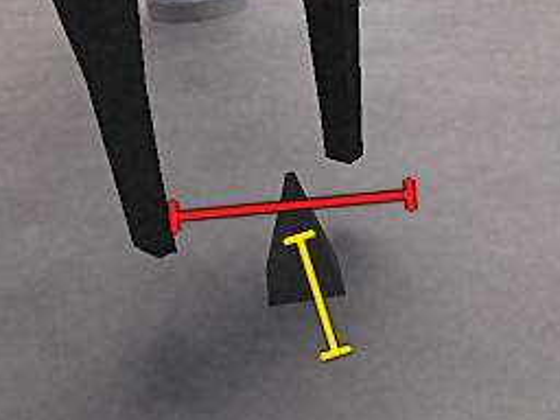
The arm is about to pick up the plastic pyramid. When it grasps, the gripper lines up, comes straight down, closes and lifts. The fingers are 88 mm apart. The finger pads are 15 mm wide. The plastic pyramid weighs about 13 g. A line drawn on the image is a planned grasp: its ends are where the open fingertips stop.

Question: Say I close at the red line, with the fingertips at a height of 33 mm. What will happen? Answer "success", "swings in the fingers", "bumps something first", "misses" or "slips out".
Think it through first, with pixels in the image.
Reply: Open fingertips: (173, 216) and (409, 194)
Way in: clear.
The fingers overlap it by 13 mm from their tips.
Width at the pads: 10 mm
Once gripped, the pads press on it about 15° from head-on.
Weight: about 13 g
Center of mass: (300, 252), 0 mm horizontally from the middle of where it's gripped
The pads can hold that.
Answer: success
